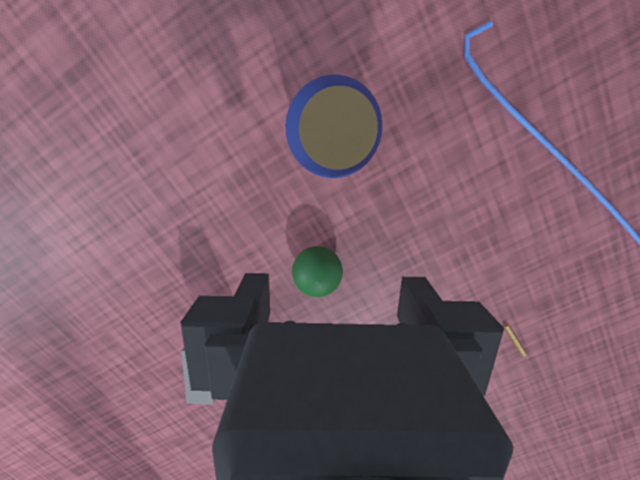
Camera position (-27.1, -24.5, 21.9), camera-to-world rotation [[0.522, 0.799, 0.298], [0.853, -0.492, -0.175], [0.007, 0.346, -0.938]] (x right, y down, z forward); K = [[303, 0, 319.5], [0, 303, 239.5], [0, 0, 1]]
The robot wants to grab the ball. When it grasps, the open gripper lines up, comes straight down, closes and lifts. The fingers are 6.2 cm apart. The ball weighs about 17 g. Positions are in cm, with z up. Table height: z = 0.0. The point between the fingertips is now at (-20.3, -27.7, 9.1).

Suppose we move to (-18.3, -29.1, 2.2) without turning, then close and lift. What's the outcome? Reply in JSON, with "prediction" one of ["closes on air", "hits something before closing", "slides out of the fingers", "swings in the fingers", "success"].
{"prediction": "success"}
